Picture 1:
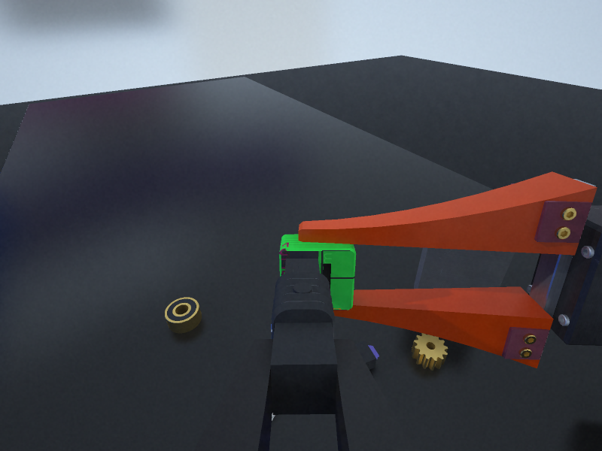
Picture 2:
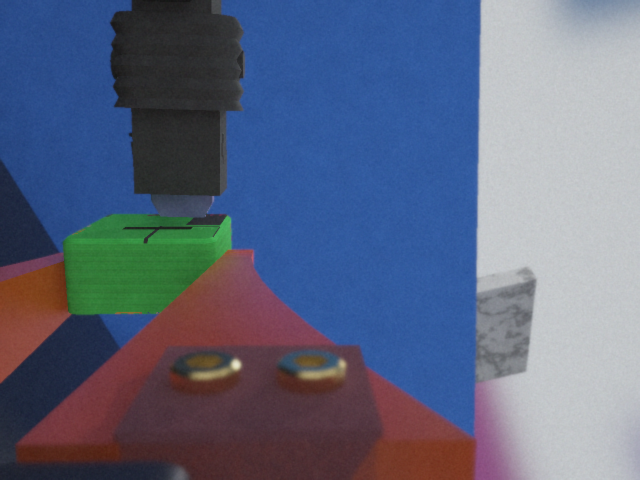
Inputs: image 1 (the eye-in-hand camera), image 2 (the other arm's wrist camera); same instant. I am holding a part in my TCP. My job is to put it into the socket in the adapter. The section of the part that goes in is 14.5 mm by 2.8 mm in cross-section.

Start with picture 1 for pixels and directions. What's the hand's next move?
Shift the part 10.6 mm right and 4.3 mm to the far side. Then guide it straight in.
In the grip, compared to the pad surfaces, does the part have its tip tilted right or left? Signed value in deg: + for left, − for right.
1
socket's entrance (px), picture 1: x=326, y=278
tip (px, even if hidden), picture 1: x=301, y=272
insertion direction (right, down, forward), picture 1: [0.00, -0.36, 0.93]
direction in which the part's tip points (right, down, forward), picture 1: [-0.01, -0.34, 0.94]
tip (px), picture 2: x=183, y=216
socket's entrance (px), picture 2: x=157, y=228
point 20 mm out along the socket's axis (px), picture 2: x=153, y=137
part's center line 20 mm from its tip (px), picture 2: x=181, y=132
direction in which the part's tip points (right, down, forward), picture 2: [-0.03, 0.98, 0.22]
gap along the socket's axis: 0.9 mm
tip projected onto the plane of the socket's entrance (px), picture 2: x=183, y=219
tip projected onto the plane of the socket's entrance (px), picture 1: x=301, y=271
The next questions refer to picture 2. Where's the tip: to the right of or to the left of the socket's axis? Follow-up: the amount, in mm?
right, 5.8 mm
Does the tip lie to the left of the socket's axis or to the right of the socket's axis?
right
